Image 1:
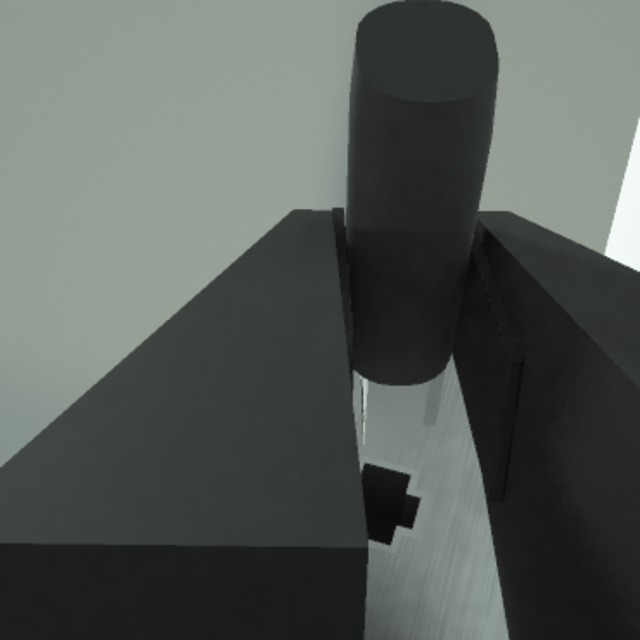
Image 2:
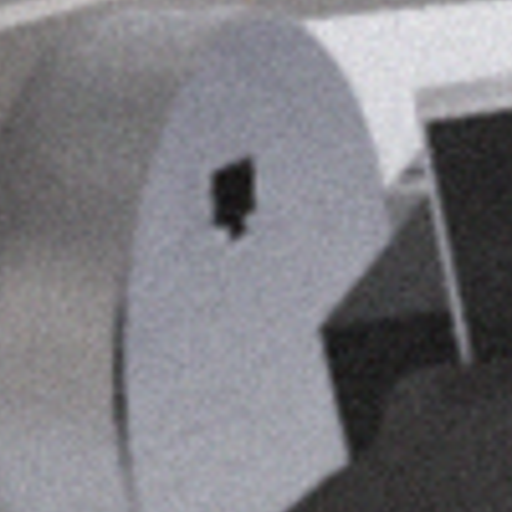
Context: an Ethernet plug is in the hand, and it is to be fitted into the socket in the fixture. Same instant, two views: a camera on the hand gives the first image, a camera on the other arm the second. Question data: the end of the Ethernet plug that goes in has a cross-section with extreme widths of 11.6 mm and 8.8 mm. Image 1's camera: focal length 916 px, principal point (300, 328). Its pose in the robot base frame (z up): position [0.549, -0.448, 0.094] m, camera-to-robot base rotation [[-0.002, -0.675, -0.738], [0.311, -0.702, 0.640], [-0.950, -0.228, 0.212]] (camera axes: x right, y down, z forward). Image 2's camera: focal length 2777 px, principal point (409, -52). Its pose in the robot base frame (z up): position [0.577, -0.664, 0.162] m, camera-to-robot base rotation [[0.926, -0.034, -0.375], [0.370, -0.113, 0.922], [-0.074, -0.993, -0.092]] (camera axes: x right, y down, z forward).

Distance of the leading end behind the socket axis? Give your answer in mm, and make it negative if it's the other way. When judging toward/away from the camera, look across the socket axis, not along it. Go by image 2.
0.0
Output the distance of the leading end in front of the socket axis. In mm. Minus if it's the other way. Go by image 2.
0.0
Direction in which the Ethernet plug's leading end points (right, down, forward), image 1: [0.02, 0.61, 0.79]
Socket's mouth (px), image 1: (377, 502)
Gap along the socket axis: 21.6 mm
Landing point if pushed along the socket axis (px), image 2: (233, 193)
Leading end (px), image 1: (388, 409)
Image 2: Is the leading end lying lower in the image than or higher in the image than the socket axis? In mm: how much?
Lower, 0.1 mm
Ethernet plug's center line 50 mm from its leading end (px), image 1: (423, 71)
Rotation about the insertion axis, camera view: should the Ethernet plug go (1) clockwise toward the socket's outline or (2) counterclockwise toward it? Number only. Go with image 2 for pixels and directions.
1
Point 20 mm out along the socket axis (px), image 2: (394, 191)
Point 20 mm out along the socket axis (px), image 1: (386, 417)
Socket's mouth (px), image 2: (233, 192)
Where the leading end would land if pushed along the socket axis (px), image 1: (378, 503)
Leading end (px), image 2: (407, 193)
